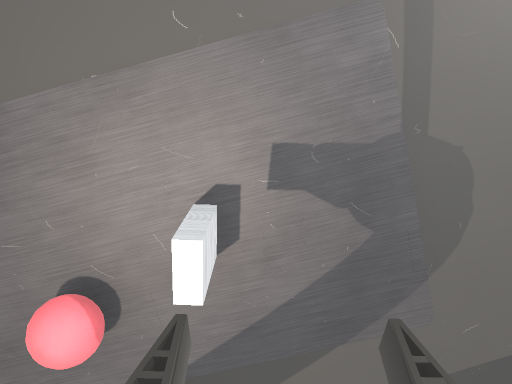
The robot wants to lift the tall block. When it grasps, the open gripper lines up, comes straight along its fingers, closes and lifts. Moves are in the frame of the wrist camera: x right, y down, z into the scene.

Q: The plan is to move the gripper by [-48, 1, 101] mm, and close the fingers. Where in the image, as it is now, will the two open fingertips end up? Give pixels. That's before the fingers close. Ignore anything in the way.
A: [139, 268] and [244, 270]

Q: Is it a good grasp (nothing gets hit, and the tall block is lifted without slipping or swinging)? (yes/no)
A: yes
